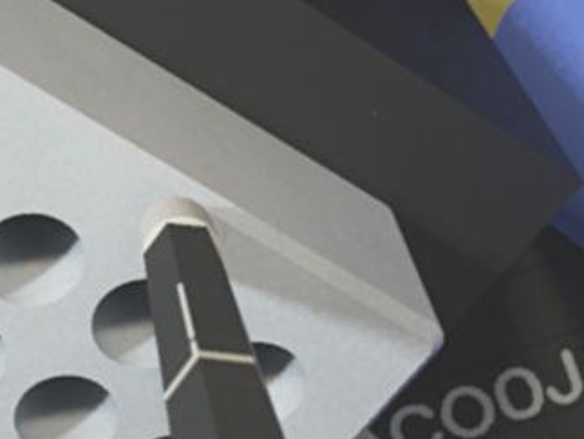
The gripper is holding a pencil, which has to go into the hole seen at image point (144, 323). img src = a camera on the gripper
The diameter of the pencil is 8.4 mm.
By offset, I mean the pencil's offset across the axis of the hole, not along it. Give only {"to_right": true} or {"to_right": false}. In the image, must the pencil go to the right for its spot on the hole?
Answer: {"to_right": false}
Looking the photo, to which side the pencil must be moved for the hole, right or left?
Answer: Left
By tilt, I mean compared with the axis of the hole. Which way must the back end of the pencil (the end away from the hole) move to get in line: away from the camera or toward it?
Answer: Away from the camera
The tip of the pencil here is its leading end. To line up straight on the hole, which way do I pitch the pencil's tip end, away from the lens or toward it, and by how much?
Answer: Toward the lens, 20°
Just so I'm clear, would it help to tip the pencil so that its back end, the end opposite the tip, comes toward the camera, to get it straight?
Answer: No
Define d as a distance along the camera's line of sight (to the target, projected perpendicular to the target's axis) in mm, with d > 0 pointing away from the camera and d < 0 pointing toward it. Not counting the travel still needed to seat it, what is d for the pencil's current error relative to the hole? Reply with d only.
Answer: -14.3
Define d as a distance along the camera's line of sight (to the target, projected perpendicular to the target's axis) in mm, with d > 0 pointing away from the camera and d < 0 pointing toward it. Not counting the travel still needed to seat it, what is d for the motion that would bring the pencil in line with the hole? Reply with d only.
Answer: 14.3
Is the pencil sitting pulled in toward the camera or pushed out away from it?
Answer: Pulled in toward the camera, 14.3 mm.
